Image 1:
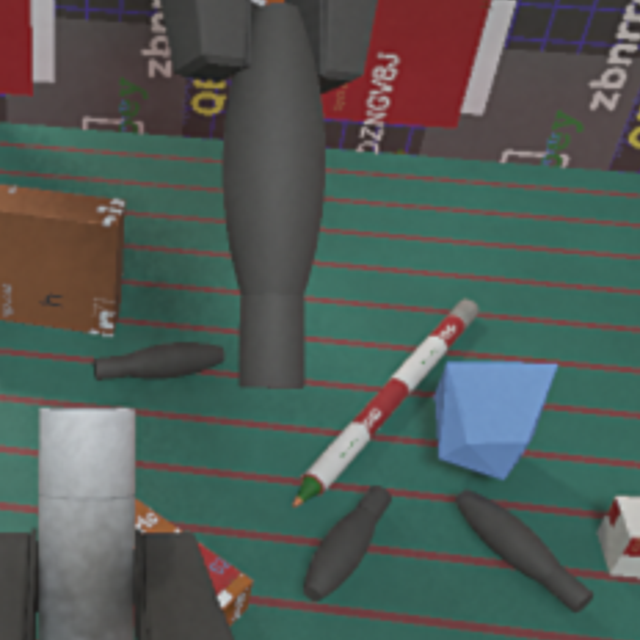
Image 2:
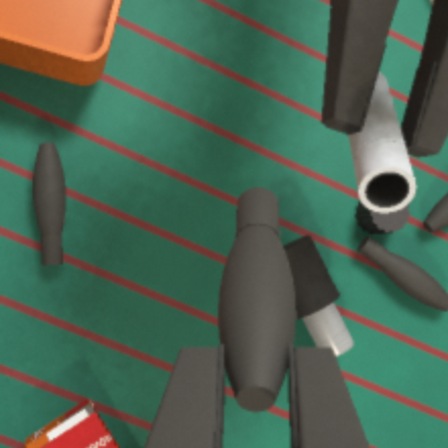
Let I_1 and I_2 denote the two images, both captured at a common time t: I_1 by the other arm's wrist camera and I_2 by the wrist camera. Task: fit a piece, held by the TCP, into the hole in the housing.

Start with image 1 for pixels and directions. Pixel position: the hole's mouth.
(87,409)

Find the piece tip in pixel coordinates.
(271,388)

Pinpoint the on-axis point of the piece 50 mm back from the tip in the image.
(275,31)

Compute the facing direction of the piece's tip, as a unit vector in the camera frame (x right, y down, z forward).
[-0.02, 1.00, -0.03]

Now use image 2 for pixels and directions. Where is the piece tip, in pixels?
(257,203)

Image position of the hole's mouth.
(387,190)

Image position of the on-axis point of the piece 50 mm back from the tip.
(256,385)

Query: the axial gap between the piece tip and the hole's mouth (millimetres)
2.8 mm

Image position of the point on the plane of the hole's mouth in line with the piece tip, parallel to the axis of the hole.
(257,195)

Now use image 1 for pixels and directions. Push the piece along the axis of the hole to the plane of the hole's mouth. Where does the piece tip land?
(271,408)

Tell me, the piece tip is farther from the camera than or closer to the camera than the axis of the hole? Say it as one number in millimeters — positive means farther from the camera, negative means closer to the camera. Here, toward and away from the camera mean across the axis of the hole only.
13.6

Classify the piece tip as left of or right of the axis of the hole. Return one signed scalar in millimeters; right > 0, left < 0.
24.4

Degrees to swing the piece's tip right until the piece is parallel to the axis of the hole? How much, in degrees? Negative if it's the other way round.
1
